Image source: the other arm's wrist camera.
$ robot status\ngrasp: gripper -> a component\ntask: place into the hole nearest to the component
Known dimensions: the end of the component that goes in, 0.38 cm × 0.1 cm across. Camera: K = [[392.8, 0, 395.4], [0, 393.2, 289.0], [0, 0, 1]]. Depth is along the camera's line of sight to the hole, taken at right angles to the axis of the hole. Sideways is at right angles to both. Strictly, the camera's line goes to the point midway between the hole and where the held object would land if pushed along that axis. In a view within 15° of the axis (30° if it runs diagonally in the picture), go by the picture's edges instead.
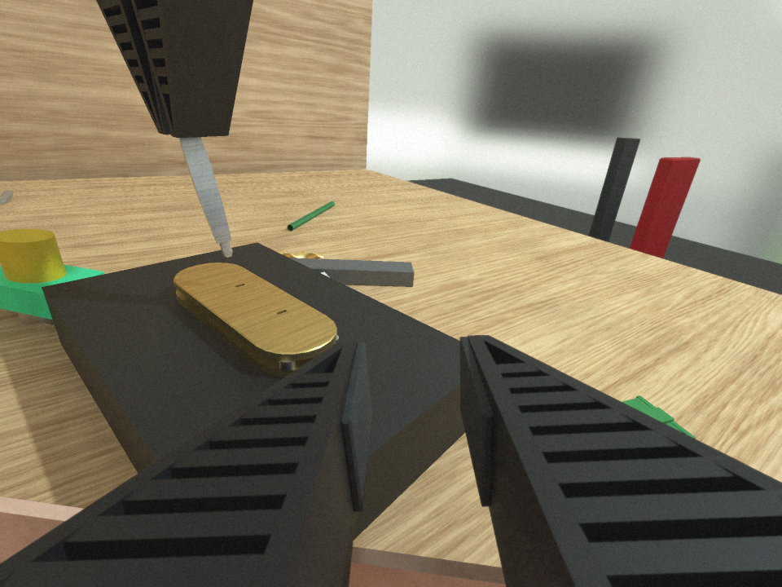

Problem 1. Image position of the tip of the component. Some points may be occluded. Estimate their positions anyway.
(229, 256)
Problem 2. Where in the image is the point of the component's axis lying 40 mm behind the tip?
(194, 151)
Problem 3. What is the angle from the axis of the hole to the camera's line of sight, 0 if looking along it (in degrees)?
66°
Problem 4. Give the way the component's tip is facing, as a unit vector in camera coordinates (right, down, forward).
[0.15, 0.91, 0.39]
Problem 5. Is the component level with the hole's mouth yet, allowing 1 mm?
no
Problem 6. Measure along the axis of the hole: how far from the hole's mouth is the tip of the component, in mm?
13.3 mm
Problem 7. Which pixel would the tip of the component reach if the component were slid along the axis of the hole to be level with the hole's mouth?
(232, 287)
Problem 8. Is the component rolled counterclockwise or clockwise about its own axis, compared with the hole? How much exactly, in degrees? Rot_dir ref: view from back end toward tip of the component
Hard to tell from this view: probably between 33° clockwise and 12° counterclockwise. I'd look again from closer, or from another side.
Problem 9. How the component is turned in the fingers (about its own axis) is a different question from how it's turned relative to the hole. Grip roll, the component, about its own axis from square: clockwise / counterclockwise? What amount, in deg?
Unclear from this view: somewhere between 42° clockwise and 3° counterclockwise. I'd look again from closer, or from another side.
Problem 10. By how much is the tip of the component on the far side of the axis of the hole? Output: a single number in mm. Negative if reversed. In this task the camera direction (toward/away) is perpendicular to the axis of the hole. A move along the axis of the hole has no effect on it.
-1.0
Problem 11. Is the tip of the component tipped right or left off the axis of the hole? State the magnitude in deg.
right, 11°
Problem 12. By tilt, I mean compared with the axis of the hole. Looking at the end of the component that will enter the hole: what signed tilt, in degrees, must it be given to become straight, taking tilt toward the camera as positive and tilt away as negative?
-7°
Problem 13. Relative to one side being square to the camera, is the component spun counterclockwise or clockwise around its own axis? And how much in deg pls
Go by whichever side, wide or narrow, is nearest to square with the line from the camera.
Hard to tell from this view: somewhere between 16° clockwise and 30° counterclockwise. A closer look or another angle would help.
